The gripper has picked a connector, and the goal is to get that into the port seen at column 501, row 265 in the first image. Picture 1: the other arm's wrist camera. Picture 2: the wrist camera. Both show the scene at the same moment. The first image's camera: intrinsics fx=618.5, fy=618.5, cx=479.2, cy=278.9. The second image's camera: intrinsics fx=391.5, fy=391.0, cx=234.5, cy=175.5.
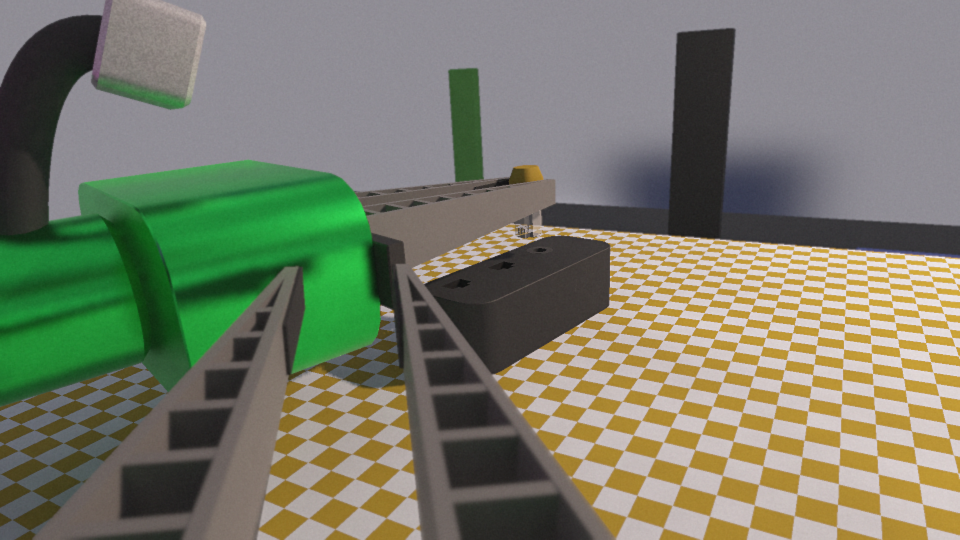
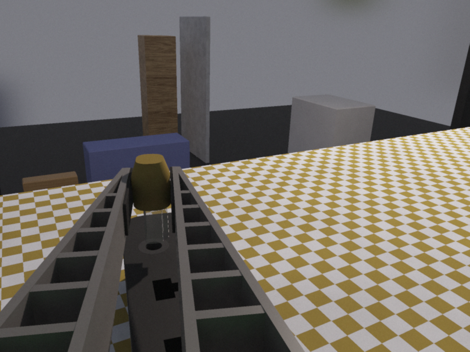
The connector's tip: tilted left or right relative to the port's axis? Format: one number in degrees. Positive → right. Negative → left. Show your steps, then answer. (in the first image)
Tip at [528, 235]
30 mm back along its center line: [525, 173]
If it were straight, that would be at [526, 173]
The difference has a component of 1.1 px left
At about 2.14 px/mm, that's 1.1 / 2.14 = 0.5 mm
Its upper end leans asin(0.5 / 30) = 1° that way, so its tip points right
Answer: 1
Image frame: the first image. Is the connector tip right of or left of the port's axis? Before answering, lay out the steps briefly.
Tip at [528, 235], port at [501, 265]
Gap along the axis ≈ 9.6 mm
Pushed straight in, it lands at [529, 254]
Its miss has a component of 28.3 px right
Scale that way ≈ 2.11 px/mm
Offset = 28.3 / 2.11 = 13.4 mm
Answer: right
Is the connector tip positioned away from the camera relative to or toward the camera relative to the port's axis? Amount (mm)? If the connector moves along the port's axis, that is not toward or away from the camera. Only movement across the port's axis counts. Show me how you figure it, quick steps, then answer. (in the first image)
The first image: tip at [528, 235], port at [501, 265]
The second image: tip at [154, 236], port at [163, 288]
Let g be the gap along the axis, d the offset away from the first image's camera, and s the offset to the right in the first image
s ≈ 13.4 mm
In the first image it looks 14.1 mm out along the axis: 0.96 g + 0.29 d - 0.01 s = 14.1
In the second image it looks -2.6 mm across the axis (right is positive): -0.7 d + 0.71 s = -2.6
Solving: g = 9.6 mm, d = 17.3 mm
Answer: 17.3 mm away
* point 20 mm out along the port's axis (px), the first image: [499, 223]
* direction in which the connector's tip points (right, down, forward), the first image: [0.07, 0.95, 0.31]
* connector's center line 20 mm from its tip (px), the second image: [151, 190]
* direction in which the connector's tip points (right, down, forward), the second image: [-0.02, 0.93, 0.37]
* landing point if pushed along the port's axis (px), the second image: [155, 256]
